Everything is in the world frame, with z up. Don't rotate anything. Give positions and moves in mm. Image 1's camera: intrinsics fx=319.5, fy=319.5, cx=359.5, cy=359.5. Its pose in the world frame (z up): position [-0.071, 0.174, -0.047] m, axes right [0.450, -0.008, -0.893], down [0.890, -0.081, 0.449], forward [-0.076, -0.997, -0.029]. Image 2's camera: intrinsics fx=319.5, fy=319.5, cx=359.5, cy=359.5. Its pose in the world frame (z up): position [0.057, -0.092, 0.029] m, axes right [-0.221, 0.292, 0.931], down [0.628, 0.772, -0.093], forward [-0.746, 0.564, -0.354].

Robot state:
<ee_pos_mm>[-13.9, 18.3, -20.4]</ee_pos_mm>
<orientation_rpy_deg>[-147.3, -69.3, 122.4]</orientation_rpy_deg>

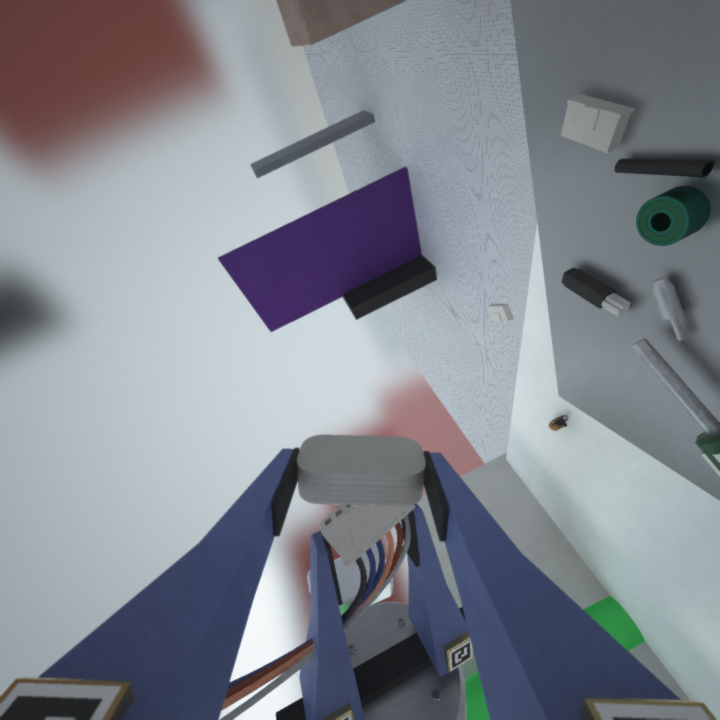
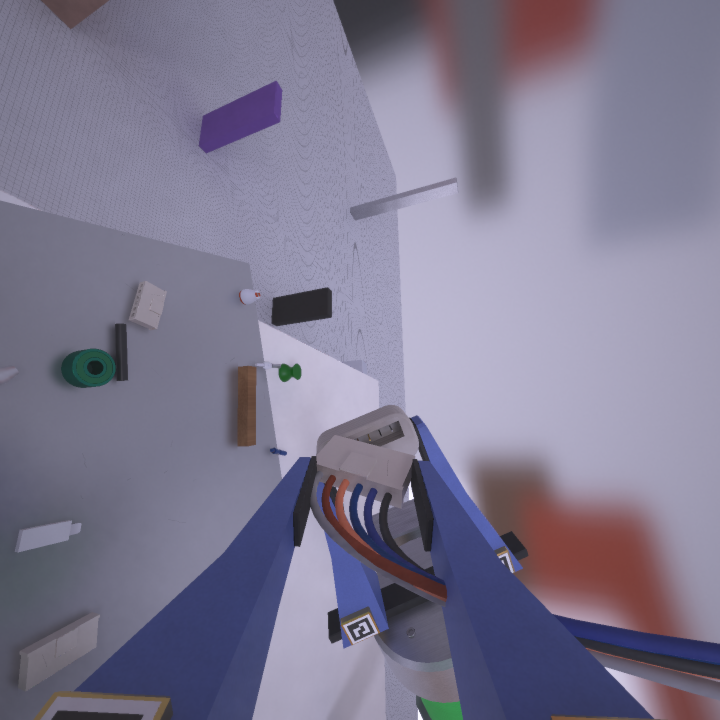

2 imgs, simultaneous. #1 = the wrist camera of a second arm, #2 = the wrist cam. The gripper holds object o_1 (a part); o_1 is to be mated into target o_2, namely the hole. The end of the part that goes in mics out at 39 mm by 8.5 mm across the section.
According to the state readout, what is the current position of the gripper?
[-13.9, 18.3, -20.4]
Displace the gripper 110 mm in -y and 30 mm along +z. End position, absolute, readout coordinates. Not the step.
[-13.9, -91.7, 9.6]
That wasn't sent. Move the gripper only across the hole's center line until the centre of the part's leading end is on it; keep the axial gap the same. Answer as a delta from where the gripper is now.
[1.5, 0.6, -2.2]
